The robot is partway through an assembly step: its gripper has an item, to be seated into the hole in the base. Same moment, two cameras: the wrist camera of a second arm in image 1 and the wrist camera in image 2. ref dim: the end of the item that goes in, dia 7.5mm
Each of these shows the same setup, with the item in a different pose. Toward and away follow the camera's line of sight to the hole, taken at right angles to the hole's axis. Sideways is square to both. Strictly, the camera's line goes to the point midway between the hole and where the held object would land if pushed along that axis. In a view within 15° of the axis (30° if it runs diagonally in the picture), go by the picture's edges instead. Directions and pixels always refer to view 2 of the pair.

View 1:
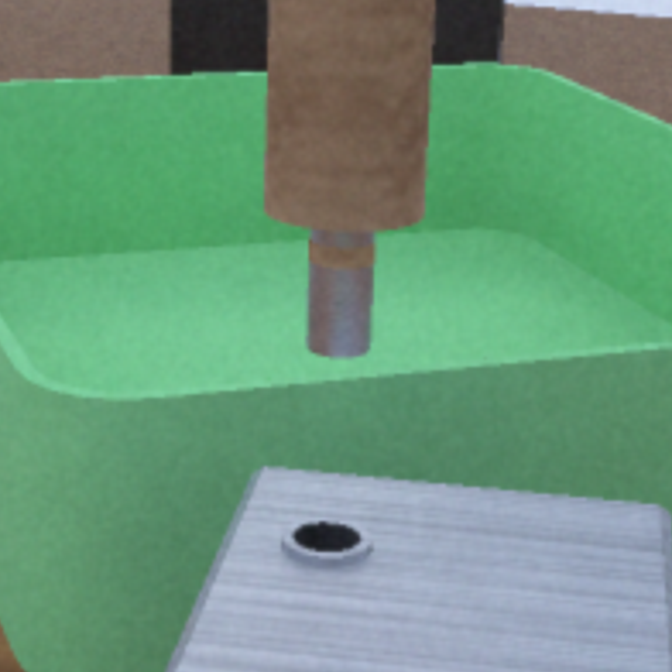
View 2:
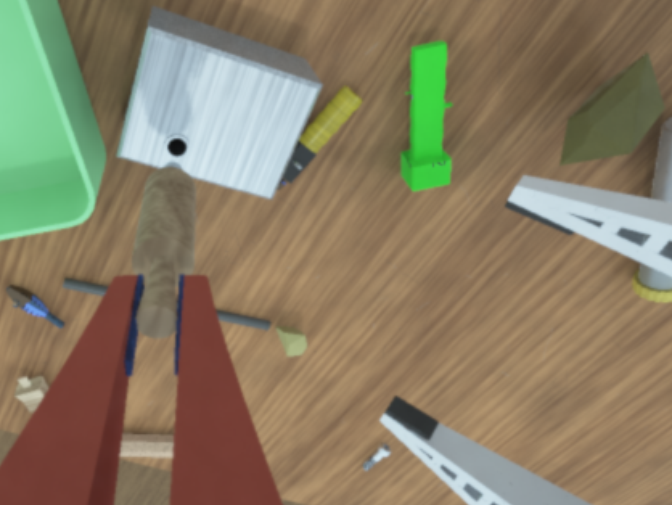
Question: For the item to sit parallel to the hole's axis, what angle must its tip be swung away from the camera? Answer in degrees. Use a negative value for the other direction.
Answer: +0.1
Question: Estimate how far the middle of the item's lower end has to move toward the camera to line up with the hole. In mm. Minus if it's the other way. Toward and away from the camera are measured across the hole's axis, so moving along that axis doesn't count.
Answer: -0.6
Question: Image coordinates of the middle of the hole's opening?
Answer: [177, 147]

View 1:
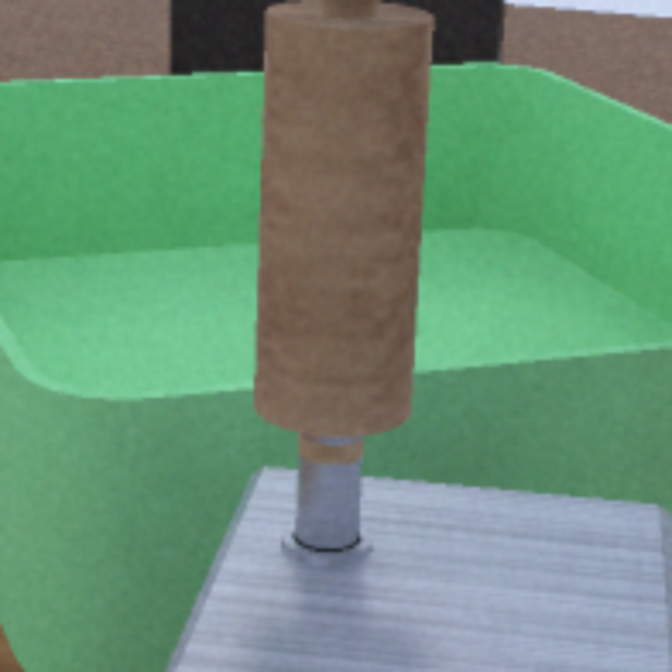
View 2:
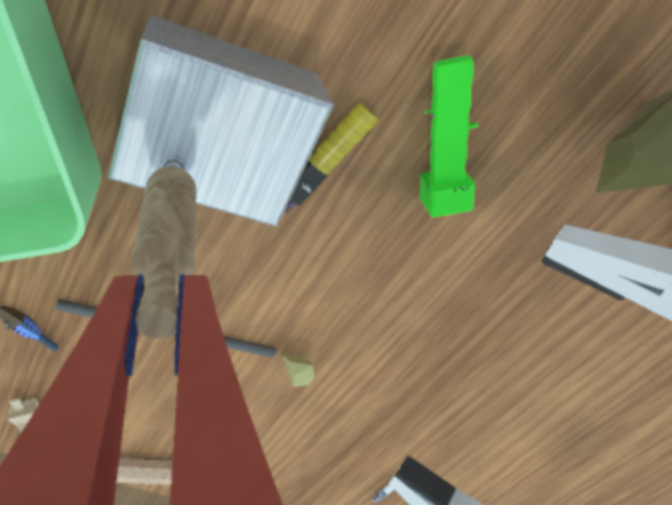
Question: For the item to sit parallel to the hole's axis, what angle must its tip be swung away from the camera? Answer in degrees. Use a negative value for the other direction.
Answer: +0.1
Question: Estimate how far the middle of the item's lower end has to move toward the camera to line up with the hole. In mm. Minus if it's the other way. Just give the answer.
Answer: 0.0
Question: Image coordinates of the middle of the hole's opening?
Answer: [173, 169]

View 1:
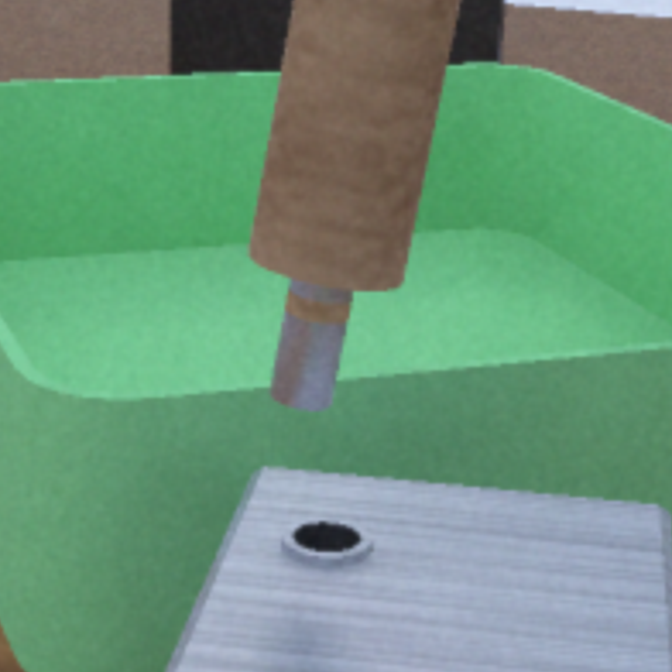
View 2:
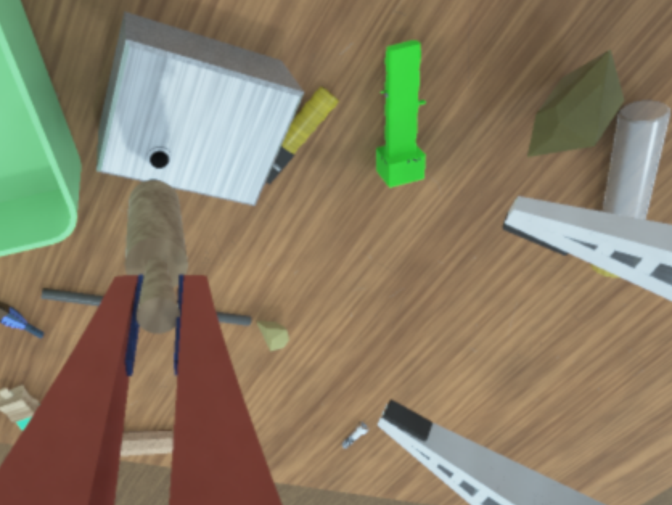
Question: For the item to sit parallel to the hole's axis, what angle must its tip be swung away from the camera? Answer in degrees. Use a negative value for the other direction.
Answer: -8.8
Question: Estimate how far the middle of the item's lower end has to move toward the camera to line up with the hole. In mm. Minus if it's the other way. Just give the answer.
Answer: +3.0
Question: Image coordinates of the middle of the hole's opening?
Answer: [159, 159]

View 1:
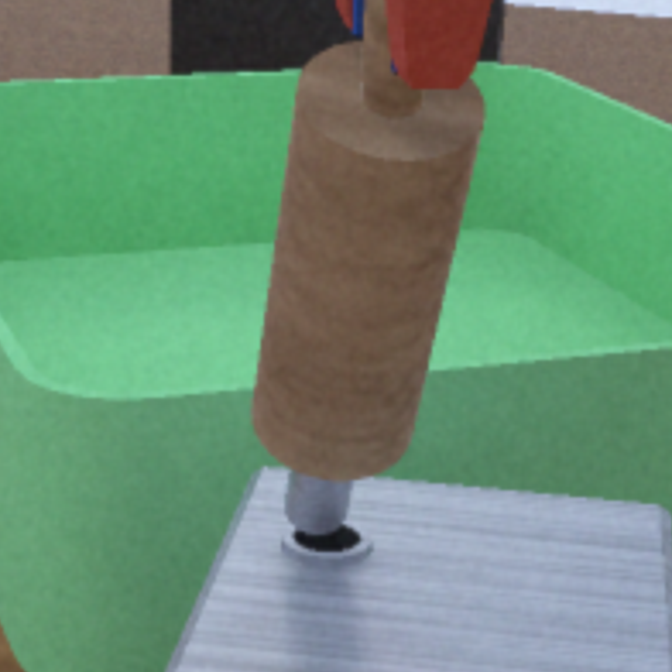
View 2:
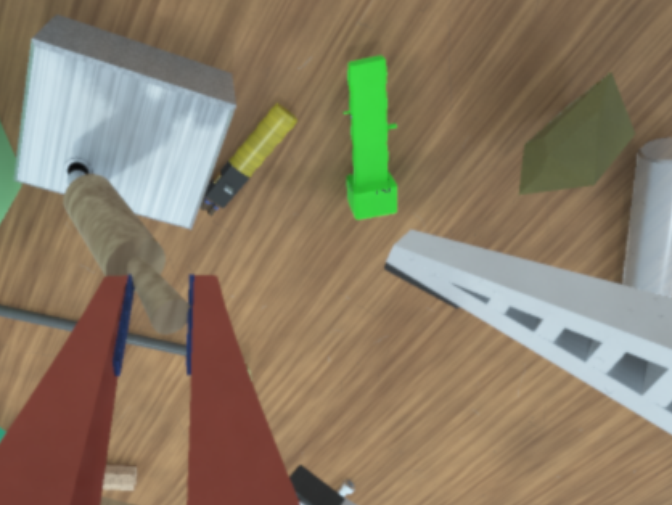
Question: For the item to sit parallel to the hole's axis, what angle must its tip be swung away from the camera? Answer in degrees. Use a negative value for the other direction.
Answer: -13.2
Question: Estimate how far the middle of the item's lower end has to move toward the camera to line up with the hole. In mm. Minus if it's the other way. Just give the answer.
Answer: +1.4
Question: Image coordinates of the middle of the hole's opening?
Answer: [77, 171]
